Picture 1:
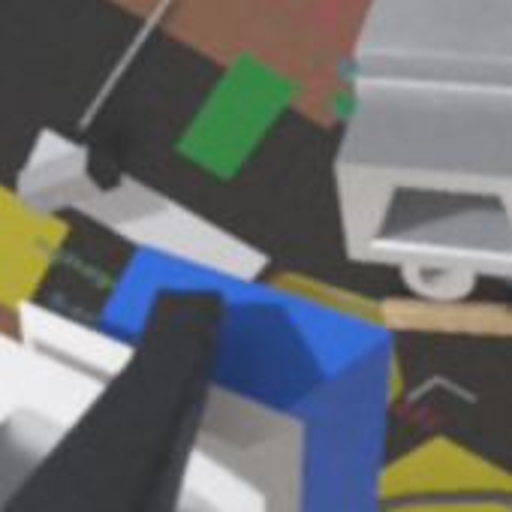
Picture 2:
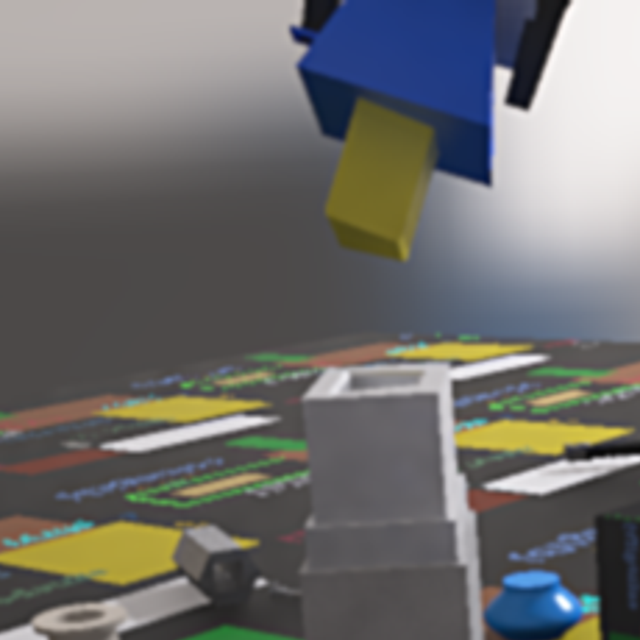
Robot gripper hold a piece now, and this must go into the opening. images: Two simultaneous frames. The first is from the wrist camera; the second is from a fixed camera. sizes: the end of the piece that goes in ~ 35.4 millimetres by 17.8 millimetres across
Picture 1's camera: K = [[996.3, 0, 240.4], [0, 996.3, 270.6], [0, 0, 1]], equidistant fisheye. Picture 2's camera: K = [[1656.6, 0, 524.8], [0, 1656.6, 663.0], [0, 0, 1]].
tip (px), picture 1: (333, 323)
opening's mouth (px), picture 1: (448, 223)
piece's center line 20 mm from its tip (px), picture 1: (280, 368)
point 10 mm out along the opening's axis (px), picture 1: (440, 255)
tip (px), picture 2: (367, 242)
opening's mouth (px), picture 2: (379, 379)
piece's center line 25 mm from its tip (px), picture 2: (397, 141)
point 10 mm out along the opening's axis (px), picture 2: (376, 336)
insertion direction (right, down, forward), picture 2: [0.05, 0.95, 0.30]
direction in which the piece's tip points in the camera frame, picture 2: [-0.29, 0.96, 0.03]
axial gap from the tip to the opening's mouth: 30 mm
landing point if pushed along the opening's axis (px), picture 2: (377, 369)
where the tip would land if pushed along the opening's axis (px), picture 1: (366, 222)

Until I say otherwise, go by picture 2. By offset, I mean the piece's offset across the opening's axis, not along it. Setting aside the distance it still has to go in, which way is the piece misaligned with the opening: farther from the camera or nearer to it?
Farther

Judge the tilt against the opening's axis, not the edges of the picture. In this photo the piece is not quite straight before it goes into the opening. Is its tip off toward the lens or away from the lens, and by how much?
Toward the lens, 14.4°

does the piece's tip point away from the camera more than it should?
no

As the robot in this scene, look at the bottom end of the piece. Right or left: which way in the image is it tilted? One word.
left

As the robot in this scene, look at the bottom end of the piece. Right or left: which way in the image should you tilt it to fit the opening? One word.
right

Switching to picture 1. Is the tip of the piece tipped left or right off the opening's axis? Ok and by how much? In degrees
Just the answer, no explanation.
20.1 deg right

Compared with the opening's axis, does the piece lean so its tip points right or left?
right

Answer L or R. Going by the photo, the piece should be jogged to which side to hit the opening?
R

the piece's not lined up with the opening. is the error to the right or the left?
to the left
